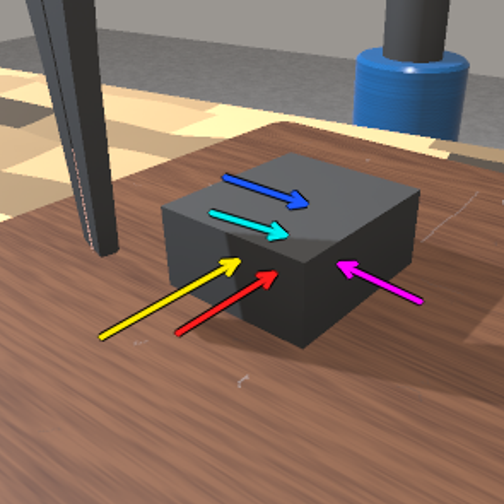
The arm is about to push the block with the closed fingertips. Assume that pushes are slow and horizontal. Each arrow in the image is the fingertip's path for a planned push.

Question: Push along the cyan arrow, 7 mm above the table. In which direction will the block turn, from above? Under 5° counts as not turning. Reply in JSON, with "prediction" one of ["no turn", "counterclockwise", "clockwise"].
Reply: {"prediction": "clockwise"}
